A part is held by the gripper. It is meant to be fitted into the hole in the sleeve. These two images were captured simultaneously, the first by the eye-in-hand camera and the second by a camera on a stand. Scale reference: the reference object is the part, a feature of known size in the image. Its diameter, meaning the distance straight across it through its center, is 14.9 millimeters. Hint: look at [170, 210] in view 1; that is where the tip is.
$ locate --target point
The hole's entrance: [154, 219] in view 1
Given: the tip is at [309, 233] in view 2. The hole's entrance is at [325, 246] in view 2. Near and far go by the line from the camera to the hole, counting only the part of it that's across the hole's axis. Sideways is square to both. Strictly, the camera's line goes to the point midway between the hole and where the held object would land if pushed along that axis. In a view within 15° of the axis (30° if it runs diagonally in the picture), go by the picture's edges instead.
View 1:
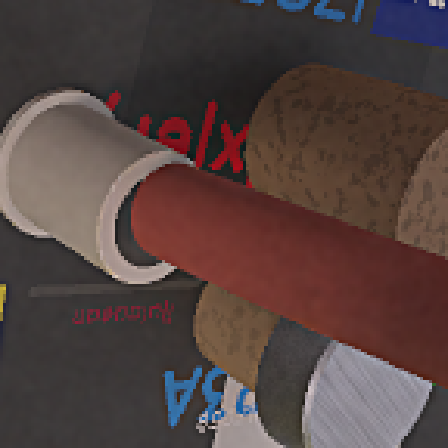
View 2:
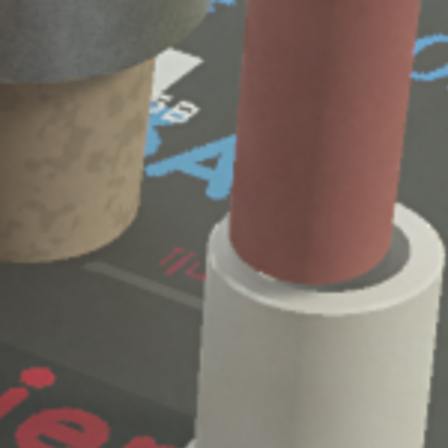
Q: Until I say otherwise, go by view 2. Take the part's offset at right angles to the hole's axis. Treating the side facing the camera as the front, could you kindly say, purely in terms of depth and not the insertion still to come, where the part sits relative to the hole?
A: In front of it
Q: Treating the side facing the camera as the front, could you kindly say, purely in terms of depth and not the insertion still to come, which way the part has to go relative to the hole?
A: Toward the back
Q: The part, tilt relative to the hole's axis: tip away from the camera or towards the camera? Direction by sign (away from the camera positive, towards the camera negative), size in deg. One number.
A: 7
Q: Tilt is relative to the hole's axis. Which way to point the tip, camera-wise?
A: Toward the camera.
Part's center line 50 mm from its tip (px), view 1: [403, 305]
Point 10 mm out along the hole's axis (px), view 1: [195, 242]
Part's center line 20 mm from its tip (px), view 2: [327, 56]
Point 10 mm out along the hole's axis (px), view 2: [333, 153]
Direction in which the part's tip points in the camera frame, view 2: [0.07, 0.68, 0.73]
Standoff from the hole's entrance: 2.6 mm
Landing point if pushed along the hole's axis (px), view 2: [307, 257]
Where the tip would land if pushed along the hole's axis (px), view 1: [160, 204]
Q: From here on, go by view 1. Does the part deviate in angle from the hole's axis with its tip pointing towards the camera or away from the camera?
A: Away
